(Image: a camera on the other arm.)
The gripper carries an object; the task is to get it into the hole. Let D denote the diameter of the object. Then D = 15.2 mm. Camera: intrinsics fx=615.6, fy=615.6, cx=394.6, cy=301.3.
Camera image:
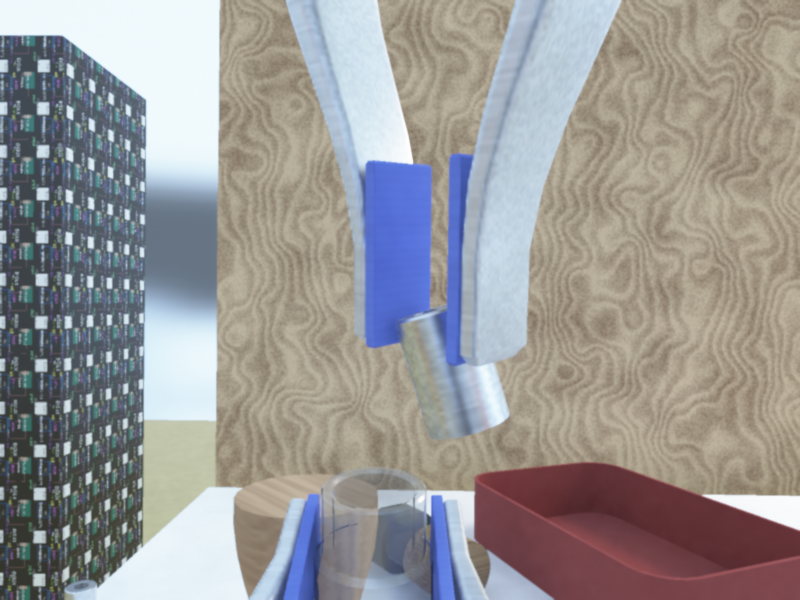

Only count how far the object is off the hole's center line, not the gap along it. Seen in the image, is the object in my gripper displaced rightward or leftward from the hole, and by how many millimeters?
Rightward, 17.3 mm
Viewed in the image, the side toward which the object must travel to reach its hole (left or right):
Left
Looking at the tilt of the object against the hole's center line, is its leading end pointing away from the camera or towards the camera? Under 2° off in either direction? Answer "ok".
Towards
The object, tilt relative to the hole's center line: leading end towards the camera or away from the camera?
Towards
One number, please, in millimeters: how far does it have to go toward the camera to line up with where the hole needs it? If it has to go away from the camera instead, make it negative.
-3.6 mm
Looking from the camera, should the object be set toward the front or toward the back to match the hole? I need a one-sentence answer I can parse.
It should be set toward the back.
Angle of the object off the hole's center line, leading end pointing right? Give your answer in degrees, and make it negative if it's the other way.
17
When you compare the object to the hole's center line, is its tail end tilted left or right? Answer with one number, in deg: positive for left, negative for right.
17
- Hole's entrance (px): (373, 487)
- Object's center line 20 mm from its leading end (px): (436, 317)
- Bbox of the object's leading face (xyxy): [428, 409, 509, 439]
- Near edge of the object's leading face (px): (470, 434)
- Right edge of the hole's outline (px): (415, 488)
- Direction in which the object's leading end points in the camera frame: [0.29, 0.96, 0.02]
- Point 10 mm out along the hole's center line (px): (373, 437)
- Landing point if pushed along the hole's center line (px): (466, 498)
